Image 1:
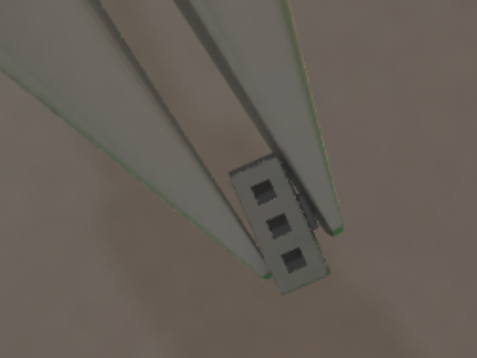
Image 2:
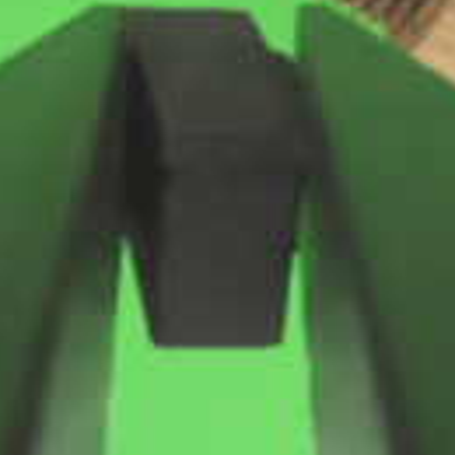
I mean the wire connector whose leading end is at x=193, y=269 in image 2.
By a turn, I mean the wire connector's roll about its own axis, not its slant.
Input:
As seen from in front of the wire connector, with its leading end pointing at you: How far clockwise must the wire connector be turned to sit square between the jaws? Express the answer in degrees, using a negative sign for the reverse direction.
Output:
-9
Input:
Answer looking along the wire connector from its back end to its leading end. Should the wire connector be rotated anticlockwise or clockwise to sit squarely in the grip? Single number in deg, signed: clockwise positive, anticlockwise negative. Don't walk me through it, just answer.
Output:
9
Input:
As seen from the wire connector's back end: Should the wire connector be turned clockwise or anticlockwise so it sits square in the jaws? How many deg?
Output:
9° clockwise
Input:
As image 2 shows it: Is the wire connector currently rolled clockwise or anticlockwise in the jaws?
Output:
anticlockwise
